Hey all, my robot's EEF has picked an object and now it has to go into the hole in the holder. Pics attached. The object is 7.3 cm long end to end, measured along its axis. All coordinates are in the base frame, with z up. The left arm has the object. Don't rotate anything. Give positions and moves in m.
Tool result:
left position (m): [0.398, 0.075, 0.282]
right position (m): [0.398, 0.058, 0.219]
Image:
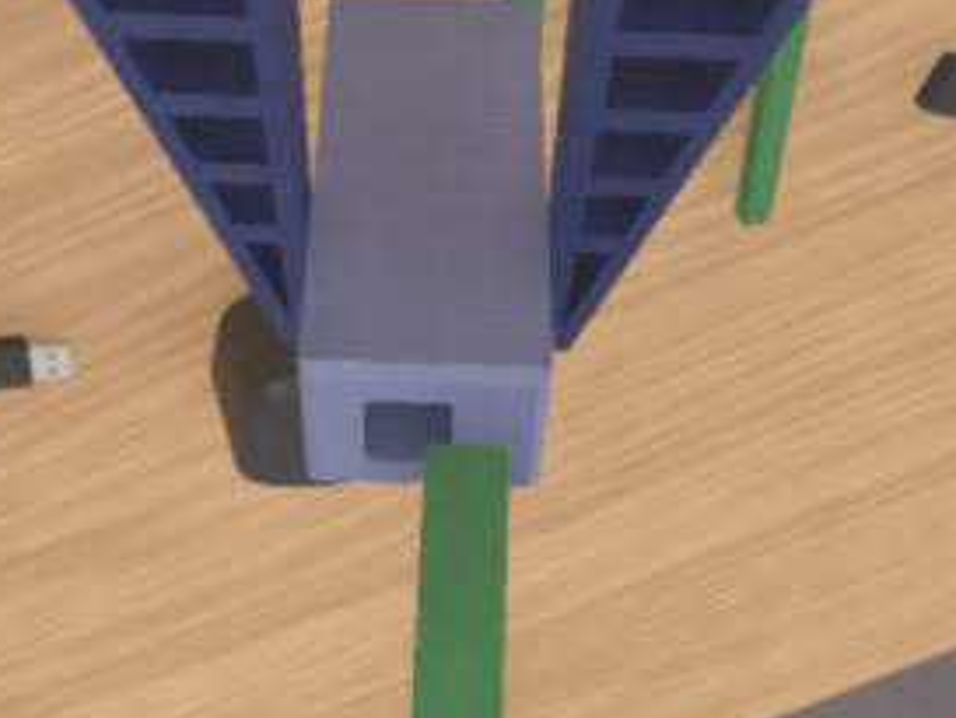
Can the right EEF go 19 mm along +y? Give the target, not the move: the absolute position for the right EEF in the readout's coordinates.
[0.398, 0.077, 0.219]
